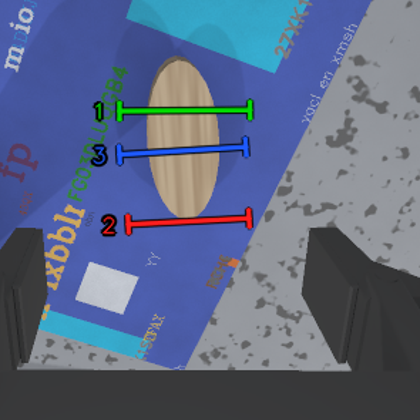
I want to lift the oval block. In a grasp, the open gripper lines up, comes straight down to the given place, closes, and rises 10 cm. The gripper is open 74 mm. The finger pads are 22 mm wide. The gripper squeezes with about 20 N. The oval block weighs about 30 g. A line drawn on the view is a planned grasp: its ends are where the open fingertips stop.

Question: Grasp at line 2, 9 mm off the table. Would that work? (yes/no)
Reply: no
